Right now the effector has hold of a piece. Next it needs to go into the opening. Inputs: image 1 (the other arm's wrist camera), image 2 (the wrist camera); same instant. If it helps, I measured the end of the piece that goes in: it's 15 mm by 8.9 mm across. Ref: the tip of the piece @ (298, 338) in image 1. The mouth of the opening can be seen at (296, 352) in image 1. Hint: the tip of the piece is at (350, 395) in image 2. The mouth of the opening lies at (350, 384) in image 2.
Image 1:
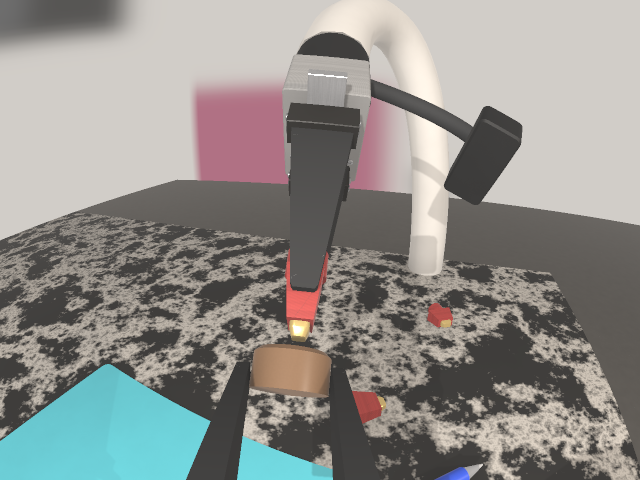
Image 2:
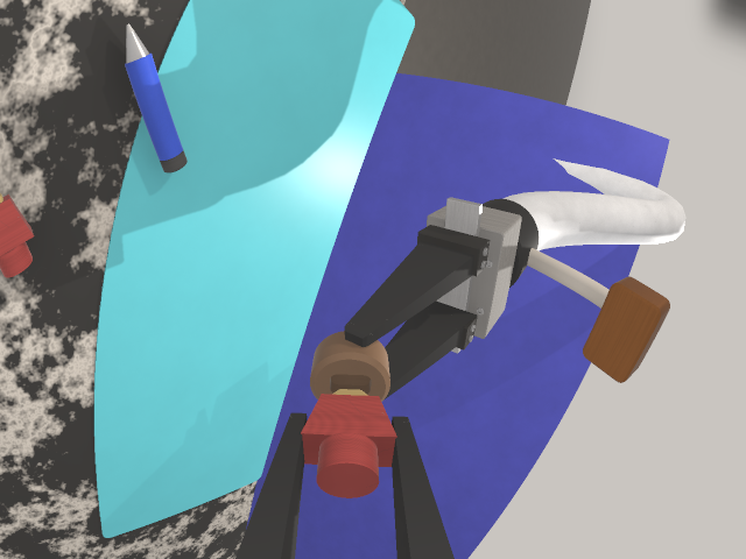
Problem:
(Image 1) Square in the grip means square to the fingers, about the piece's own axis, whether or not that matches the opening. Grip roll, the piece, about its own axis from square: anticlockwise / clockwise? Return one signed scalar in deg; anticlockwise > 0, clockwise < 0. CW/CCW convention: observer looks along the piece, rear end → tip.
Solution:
0

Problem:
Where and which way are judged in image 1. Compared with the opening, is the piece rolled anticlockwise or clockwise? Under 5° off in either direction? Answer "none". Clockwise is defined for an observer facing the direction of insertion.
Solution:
none

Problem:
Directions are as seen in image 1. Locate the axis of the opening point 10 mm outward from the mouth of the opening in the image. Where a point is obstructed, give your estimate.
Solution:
(299, 331)

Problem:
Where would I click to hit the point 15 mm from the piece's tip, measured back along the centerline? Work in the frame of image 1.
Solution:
(302, 307)

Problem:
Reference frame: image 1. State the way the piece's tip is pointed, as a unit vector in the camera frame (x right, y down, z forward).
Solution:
[-0.09, 0.85, -0.51]

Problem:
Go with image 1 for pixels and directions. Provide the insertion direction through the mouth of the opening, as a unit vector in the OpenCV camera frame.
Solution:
[-0.09, 0.85, -0.51]

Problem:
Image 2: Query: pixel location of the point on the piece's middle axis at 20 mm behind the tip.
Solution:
(349, 430)

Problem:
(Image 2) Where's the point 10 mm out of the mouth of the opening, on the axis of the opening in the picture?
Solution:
(349, 401)

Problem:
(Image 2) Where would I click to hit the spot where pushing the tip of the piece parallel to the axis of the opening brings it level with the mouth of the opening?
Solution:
(350, 384)

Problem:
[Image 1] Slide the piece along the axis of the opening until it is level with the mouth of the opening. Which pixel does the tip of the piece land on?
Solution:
(296, 352)
